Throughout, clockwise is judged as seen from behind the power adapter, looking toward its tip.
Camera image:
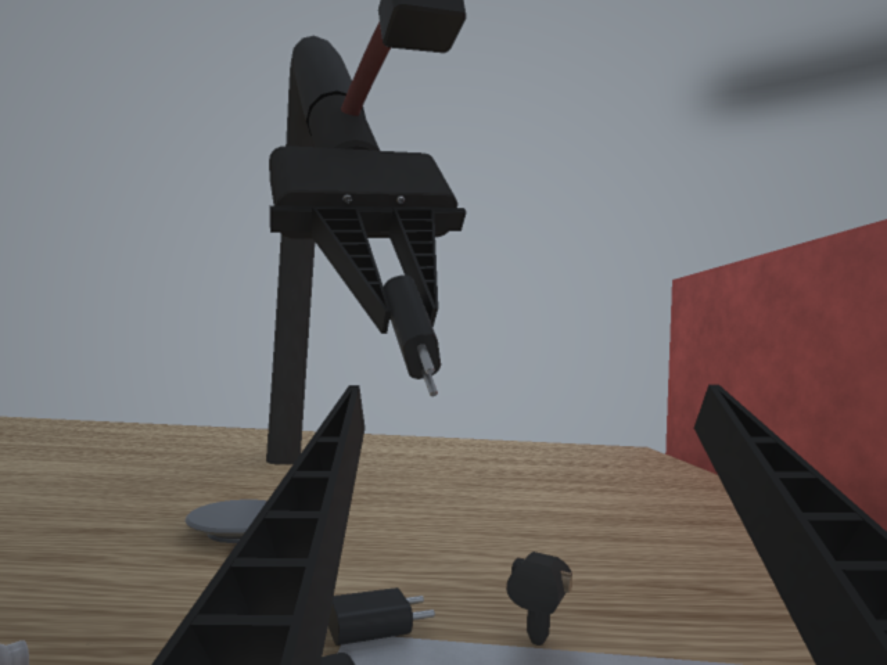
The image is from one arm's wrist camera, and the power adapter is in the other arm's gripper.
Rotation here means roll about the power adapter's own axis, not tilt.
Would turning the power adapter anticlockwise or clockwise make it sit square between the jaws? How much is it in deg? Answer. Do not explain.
17.1 degrees anticlockwise
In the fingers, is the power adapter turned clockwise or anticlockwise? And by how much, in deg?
17.1 degrees clockwise
